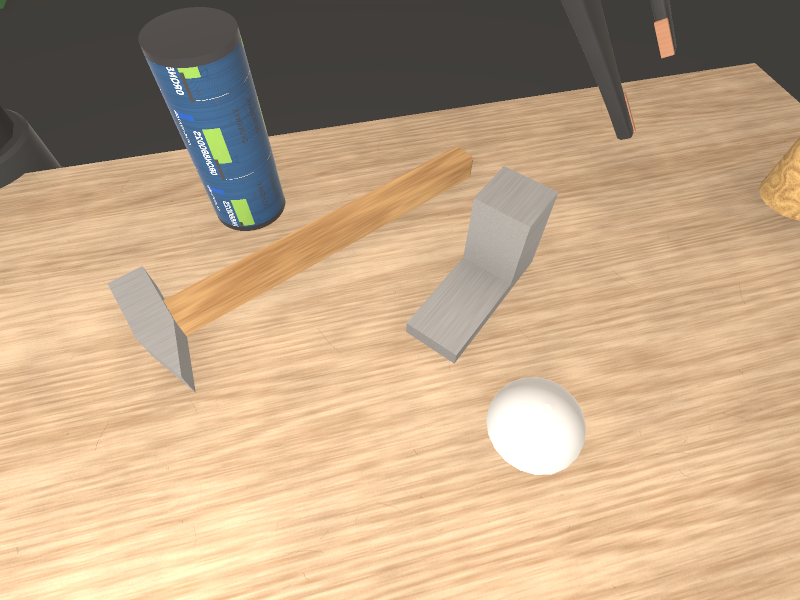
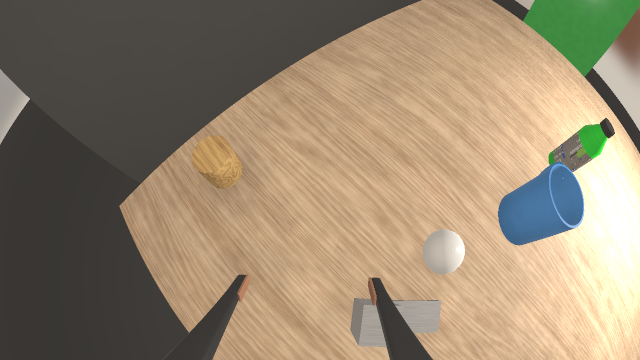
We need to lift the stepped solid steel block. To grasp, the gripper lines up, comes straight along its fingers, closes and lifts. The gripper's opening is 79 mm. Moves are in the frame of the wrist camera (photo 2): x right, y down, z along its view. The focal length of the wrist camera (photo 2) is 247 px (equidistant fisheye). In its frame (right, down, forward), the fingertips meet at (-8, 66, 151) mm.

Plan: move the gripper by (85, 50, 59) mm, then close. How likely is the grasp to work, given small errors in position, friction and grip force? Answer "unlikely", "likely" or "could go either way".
unlikely

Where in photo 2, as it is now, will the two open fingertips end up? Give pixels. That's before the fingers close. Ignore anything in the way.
(359, 302) and (436, 295)
